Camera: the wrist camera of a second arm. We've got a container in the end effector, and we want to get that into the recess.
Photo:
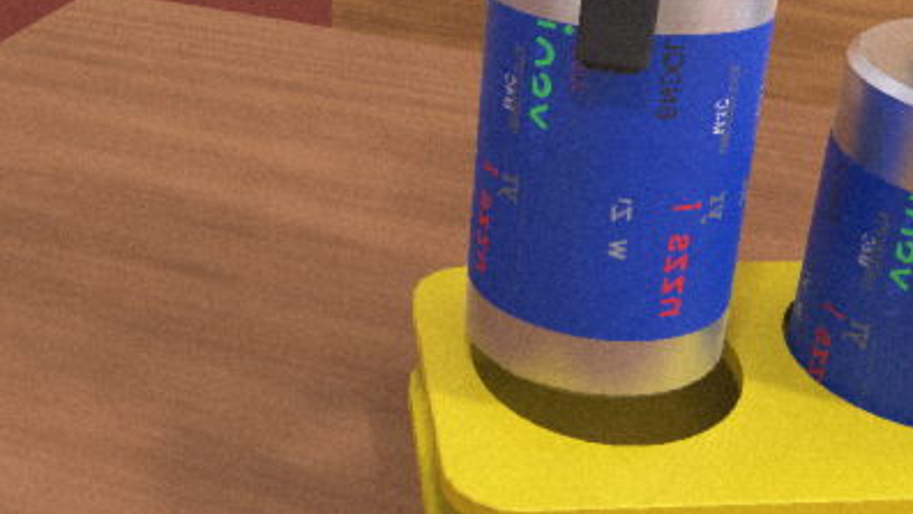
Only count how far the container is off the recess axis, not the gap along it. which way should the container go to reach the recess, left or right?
right

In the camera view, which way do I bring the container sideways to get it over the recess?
To the right

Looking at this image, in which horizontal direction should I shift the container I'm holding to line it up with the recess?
To the right.

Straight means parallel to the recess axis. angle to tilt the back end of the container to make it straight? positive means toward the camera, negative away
+6°
